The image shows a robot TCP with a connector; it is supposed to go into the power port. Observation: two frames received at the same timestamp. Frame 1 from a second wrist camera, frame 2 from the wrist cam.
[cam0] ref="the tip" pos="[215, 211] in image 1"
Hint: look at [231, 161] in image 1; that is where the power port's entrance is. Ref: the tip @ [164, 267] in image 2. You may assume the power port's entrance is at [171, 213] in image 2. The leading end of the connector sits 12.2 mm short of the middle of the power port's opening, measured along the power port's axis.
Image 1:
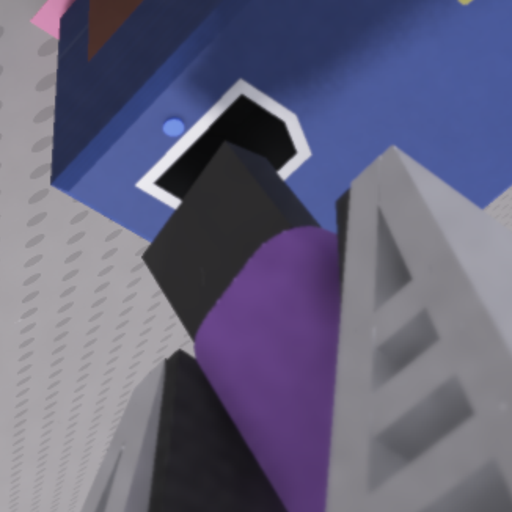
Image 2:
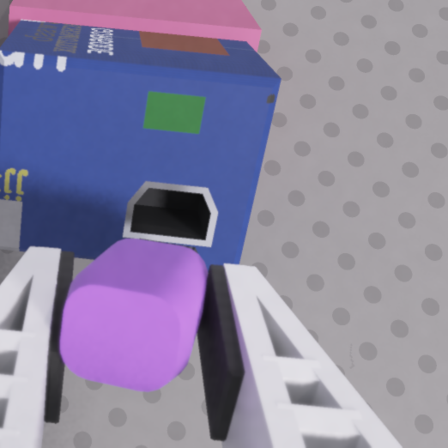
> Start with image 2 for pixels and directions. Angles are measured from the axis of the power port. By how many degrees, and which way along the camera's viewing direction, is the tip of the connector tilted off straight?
19° away from the camera
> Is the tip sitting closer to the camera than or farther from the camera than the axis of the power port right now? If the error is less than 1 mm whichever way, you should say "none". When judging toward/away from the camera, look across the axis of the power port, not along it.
farther
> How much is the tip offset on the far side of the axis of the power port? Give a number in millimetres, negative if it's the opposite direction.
3.8
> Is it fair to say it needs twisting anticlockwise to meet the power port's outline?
No
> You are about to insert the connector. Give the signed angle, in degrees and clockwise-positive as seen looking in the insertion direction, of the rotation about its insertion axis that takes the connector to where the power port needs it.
+2°
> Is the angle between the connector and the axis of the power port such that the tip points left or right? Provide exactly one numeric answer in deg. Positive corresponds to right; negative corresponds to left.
8
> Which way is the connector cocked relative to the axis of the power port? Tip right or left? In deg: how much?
right, 8 degrees
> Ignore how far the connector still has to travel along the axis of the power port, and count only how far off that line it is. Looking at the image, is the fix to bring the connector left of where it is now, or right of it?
The fix is to bring it right.
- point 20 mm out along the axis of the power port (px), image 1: [249, 303]
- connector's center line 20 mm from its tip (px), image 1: [323, 361]
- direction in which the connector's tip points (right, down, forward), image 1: [-0.38, -0.55, 0.74]
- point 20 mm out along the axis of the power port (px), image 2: [181, 268]
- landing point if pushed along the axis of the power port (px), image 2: [159, 234]
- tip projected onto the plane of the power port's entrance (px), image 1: [207, 130]
